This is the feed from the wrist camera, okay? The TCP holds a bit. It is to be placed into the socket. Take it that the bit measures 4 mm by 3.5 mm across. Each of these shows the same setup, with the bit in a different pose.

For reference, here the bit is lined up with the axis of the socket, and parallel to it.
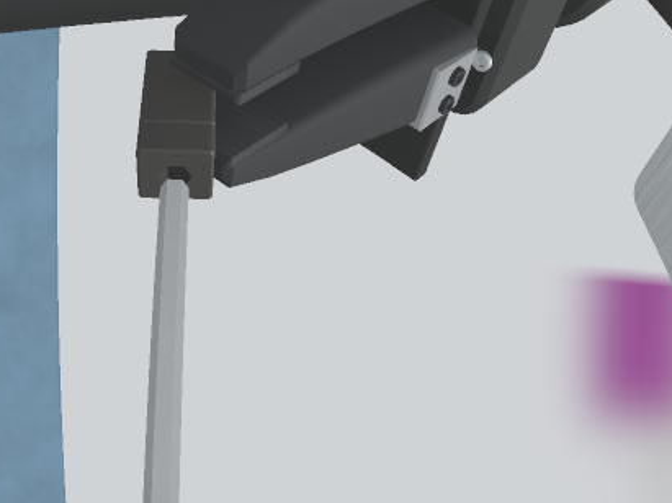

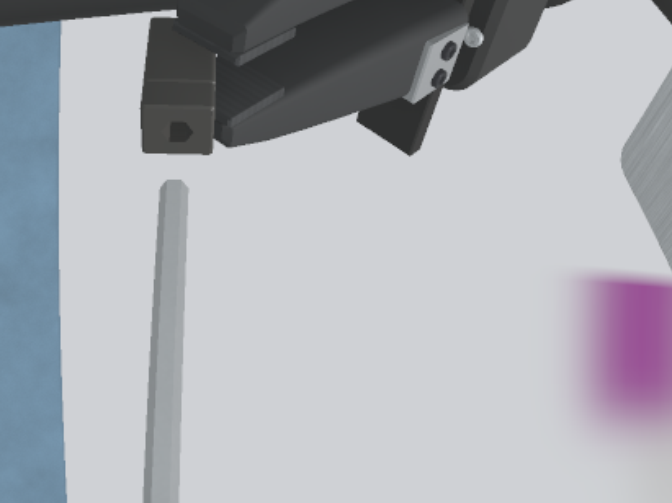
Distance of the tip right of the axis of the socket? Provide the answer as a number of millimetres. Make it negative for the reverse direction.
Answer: 0.0

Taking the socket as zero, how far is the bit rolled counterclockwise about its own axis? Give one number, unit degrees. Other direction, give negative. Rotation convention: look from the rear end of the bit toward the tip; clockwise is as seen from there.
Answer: 0
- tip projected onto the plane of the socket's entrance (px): [177, 132]

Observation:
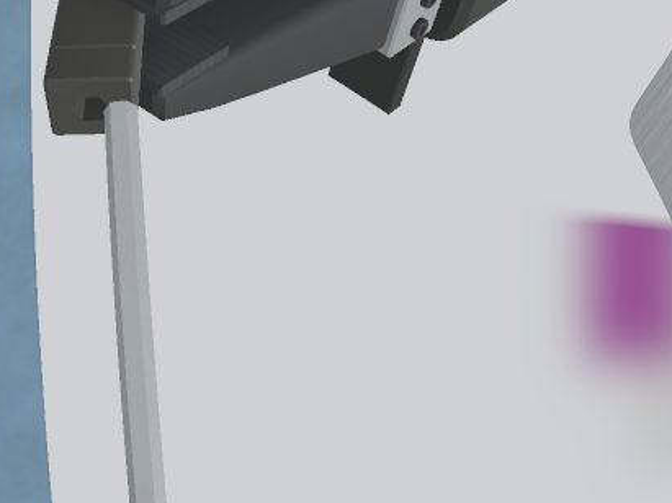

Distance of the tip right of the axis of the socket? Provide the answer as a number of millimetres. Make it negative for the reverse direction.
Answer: 3.5

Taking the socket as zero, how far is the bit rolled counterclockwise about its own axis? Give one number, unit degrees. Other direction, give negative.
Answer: 6
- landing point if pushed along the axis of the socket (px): [121, 95]

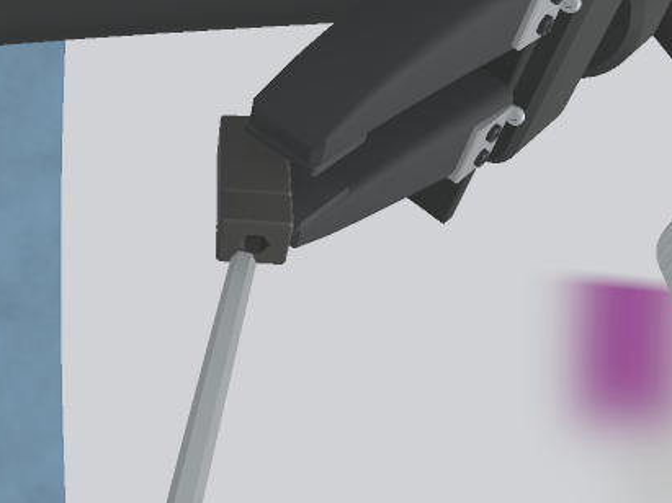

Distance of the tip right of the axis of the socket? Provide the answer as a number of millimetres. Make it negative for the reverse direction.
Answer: -1.6

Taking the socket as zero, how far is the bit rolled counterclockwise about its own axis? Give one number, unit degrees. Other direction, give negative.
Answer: -1
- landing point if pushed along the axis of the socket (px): [243, 256]

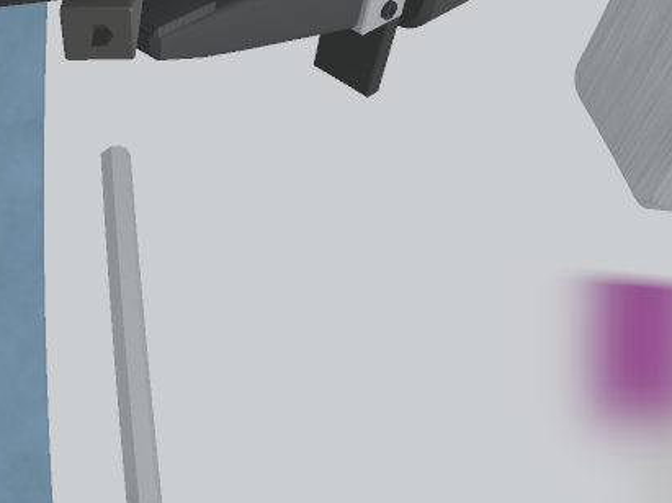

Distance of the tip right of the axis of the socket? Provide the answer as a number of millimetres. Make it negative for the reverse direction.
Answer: 5.1

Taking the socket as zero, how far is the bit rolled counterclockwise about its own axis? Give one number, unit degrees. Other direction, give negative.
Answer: -15
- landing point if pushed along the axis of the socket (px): [129, 49]

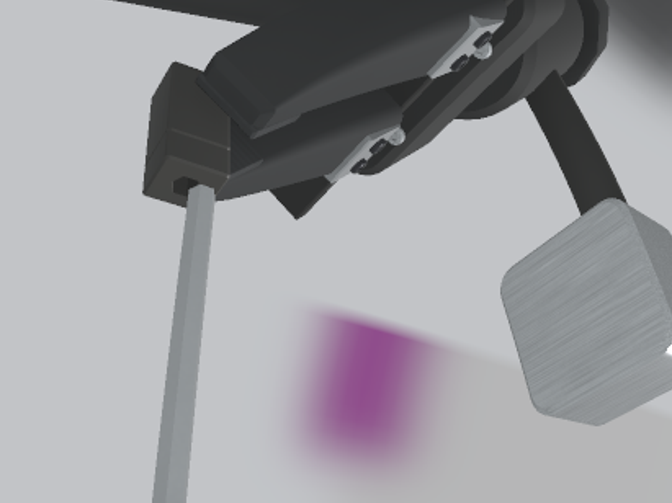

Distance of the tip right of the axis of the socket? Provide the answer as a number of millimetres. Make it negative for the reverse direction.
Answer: 2.5

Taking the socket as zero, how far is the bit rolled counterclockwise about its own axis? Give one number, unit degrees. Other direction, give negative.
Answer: 1
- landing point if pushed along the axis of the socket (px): [203, 152]

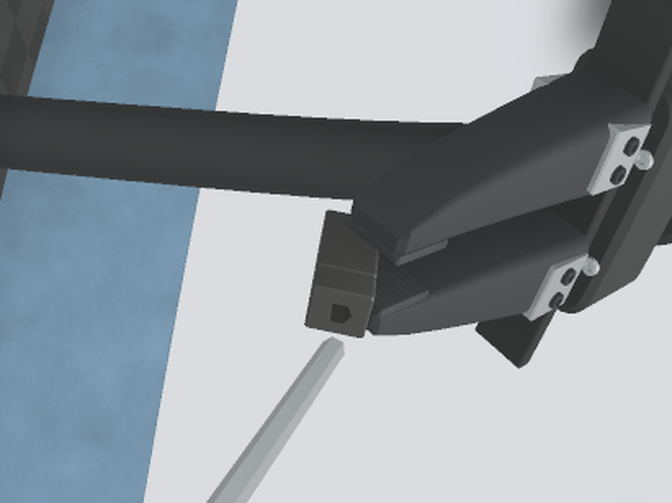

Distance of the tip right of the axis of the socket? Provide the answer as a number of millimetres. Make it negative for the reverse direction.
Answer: 0.1

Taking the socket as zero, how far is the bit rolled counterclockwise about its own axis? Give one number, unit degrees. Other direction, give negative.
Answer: -10
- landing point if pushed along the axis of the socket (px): [340, 301]

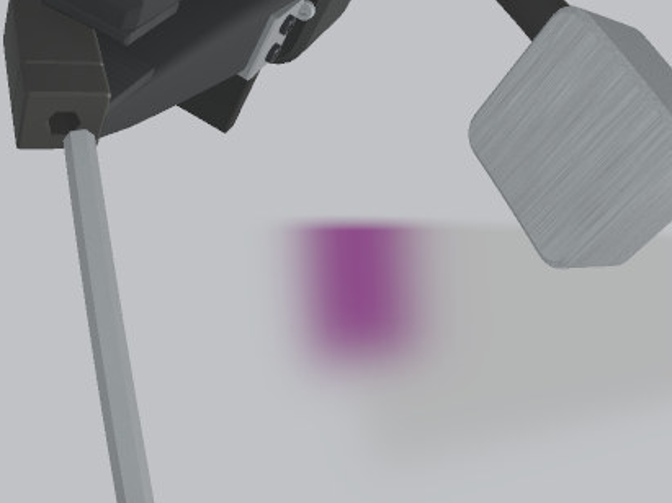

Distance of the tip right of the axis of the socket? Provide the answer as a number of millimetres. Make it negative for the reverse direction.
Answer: 1.6

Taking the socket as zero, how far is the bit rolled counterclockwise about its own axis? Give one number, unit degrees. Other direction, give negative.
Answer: 15
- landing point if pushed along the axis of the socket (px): [76, 127]
